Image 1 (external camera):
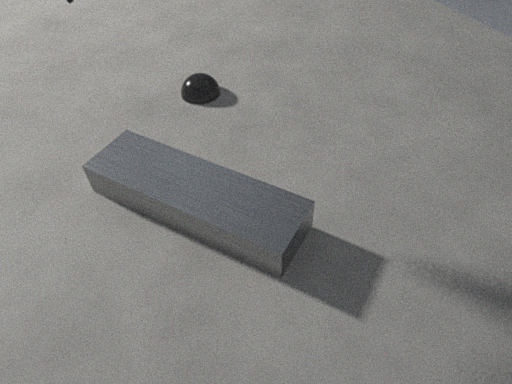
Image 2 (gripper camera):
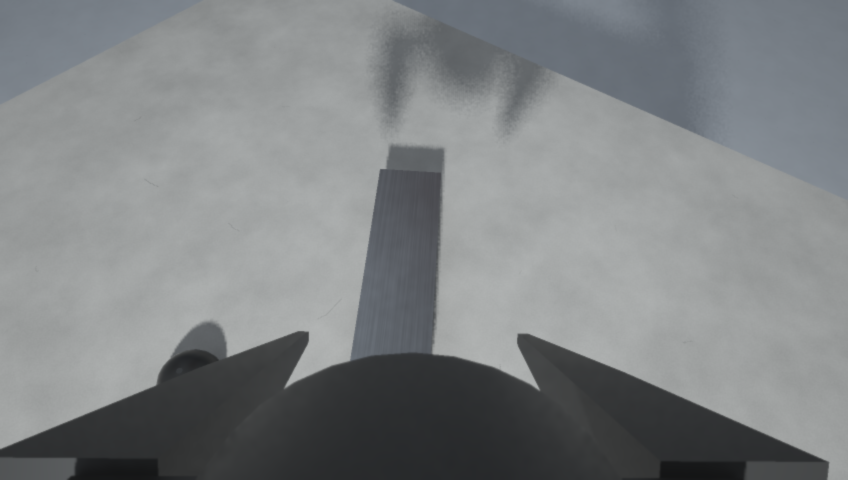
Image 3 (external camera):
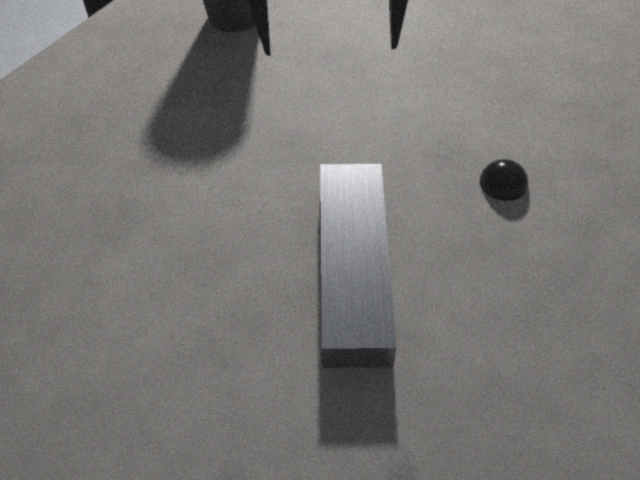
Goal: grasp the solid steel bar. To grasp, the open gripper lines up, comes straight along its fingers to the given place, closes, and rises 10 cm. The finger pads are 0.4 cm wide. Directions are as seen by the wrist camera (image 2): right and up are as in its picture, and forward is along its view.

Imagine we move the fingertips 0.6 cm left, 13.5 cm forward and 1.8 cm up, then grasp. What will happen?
It's held firmly, and lifts cleanly.

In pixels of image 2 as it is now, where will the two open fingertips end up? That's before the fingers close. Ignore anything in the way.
(350, 266) and (466, 267)
